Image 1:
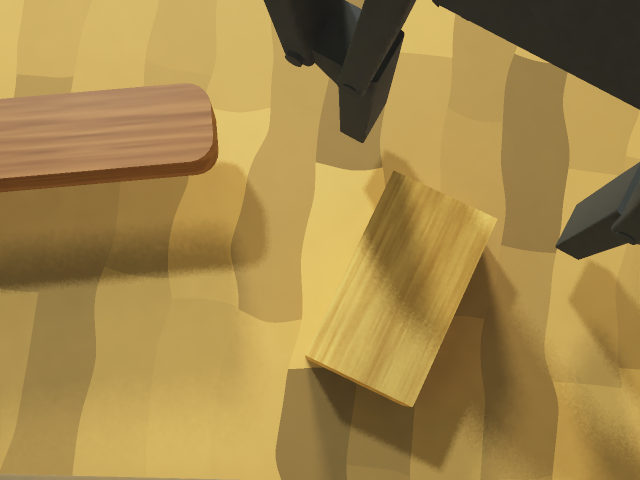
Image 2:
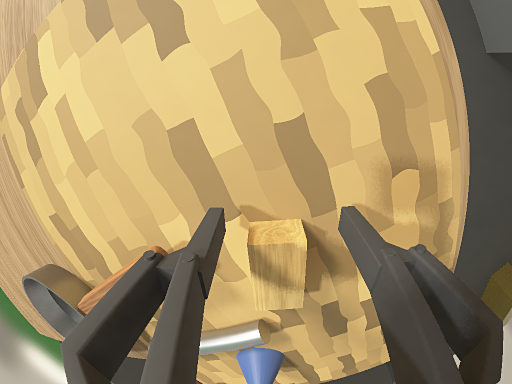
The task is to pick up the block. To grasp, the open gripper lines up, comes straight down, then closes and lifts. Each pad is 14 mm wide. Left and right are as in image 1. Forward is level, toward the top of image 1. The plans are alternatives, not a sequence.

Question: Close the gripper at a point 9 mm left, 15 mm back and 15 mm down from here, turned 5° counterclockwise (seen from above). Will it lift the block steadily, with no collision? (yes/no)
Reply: yes

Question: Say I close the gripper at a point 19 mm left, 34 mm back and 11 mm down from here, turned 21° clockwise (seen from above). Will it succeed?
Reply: Yes.

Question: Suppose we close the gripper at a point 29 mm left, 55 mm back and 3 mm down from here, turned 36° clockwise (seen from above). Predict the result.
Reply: It slips out as the fingers close.

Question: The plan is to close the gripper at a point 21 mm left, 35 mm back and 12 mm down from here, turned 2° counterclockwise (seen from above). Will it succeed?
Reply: Yes.

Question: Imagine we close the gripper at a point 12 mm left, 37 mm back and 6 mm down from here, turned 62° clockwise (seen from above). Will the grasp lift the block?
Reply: No

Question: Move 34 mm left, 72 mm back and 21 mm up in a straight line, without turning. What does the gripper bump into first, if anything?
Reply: Nothing

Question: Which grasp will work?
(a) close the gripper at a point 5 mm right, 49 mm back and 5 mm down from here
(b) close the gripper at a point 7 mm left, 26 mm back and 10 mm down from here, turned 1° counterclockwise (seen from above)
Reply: (b)

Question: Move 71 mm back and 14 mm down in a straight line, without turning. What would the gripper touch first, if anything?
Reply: The block

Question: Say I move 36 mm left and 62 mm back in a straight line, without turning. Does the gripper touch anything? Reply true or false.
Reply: false

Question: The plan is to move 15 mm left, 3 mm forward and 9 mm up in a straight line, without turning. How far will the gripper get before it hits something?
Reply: All the way
